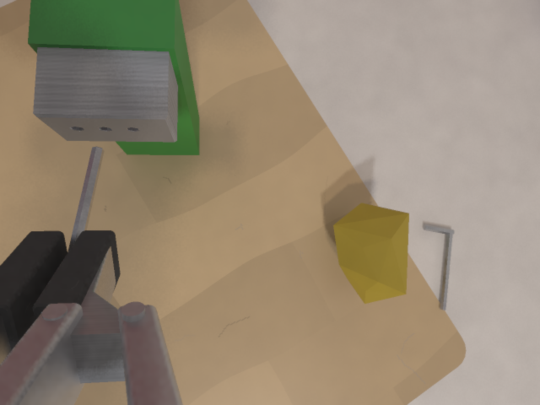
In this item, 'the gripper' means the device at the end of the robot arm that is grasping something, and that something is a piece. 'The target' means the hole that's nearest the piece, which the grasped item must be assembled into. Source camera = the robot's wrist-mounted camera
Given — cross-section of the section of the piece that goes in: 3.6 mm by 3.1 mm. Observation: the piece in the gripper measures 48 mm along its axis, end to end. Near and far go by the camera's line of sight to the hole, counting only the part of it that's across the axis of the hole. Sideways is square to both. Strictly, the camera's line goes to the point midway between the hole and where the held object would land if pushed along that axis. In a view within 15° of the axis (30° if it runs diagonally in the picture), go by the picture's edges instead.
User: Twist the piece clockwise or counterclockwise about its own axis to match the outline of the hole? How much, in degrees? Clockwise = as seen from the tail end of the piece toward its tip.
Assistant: Unclear from this view: somewhere between 19 deg clockwise and 18 deg counterclockwise. A closer look or another angle would help.
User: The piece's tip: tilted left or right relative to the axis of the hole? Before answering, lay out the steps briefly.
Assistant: Tip at [98, 148]
20 mm back along its center line: [84, 210]
If it were straight, that would be at [95, 213]
The difference has a component of 11.2 px left
At about 3.7 px/mm, that's 11.2 / 3.7 = 3.0 mm
Its tail end leans asin(3.0 / 20) = 9° that way, so its tip points right
Final answer: right
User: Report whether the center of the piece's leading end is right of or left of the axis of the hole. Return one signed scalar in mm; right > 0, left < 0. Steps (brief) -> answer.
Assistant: Tip at [98, 148], hole at [105, 129]
Gap along the axis ≈ 6.9 mm
Pushed straight in, it lands at [99, 127]
Its miss has a component of 6.0 px left
Scale that way ≈ 3.48 px/mm
Offset = 6.0 / 3.48 = 1.7 mm
Final answer: -1.7
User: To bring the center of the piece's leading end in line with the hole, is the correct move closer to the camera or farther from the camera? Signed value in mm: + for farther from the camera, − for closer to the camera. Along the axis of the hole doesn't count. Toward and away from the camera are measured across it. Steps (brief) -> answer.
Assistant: Tip at [98, 148], hole at [105, 129]
Gap along the axis ≈ 6.9 mm
Pushed straight in, it lands at [99, 127]
Its miss has a component of 1.6 px closer to the camera
Scale that way ≈ 0.99 px/mm
Offset = 1.6 / 0.99 = 1.6 mm
Final answer: +1.6
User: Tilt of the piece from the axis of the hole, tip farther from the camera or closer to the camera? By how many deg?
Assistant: 8 deg farther
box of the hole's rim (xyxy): [99, 127, 111, 131]
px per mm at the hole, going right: 3.4
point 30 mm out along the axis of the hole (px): [101, 224]
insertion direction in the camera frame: [-0.02, -0.99, 0.15]
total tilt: 12 deg
